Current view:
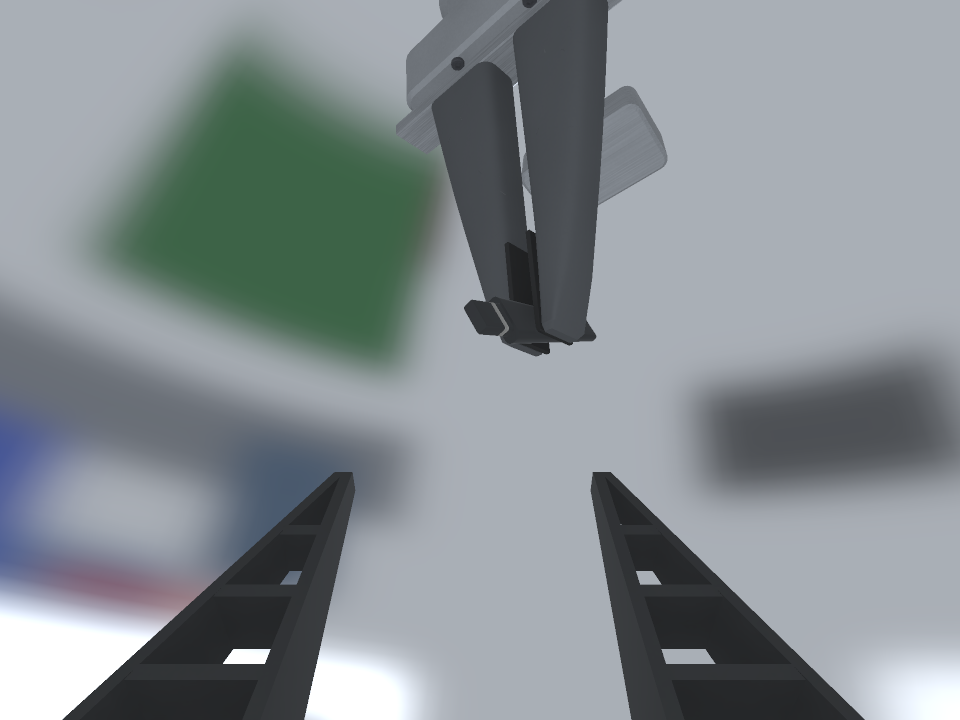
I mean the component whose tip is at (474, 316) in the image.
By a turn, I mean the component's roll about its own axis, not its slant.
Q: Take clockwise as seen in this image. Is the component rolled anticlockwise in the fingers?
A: yes
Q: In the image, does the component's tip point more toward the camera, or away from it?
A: toward
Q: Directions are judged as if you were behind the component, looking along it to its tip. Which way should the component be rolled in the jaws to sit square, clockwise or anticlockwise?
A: anticlockwise
